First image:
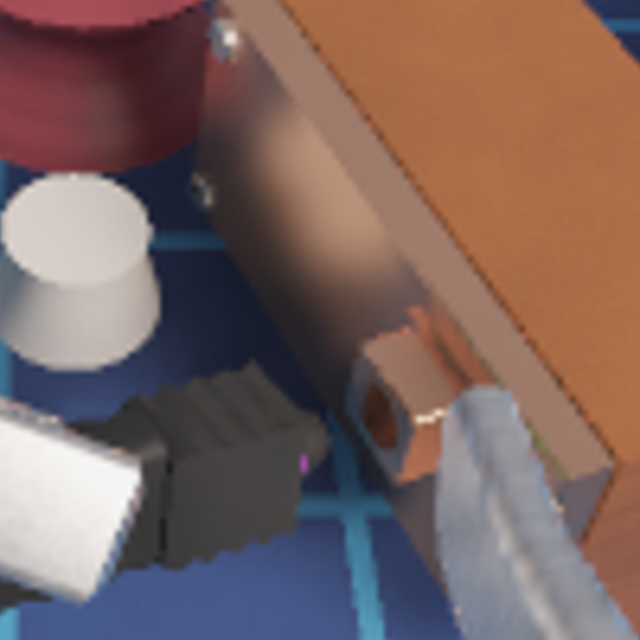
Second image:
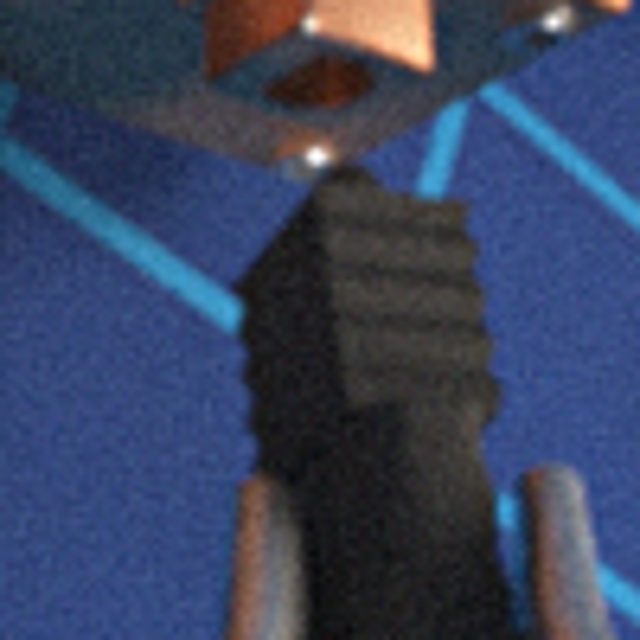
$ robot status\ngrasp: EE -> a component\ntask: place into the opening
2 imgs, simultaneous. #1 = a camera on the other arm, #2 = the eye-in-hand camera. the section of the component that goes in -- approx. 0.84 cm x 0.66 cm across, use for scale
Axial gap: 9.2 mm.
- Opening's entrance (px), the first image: [377, 415]
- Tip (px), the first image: [315, 435]
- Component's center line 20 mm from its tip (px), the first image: [172, 478]
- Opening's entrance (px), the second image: [317, 82]
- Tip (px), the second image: [338, 180]
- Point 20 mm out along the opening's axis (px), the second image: [325, 309]
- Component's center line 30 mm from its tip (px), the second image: [388, 532]
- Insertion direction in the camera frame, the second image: [-0.04, -0.94, 0.34]
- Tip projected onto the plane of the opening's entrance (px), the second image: [334, 78]
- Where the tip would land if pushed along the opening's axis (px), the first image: [381, 412]
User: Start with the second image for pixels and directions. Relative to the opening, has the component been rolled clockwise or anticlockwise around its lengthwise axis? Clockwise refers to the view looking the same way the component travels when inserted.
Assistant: Anticlockwise
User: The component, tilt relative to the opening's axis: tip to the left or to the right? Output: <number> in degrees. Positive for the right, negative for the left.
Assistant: -5
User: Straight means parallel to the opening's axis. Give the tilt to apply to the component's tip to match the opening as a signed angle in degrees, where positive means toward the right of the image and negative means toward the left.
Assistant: +5°
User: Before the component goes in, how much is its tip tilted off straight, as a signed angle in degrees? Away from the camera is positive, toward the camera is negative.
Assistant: +4°
